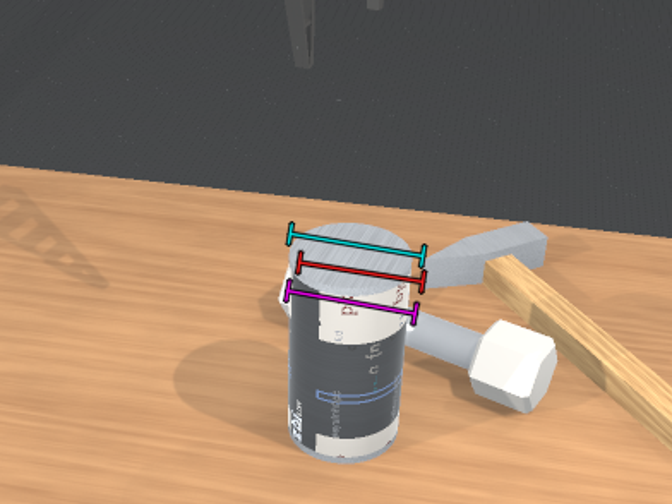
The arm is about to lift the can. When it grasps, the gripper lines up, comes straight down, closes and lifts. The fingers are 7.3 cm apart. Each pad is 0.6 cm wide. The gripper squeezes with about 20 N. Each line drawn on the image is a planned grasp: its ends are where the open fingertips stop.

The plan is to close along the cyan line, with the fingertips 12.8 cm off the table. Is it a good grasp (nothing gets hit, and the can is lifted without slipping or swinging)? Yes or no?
No
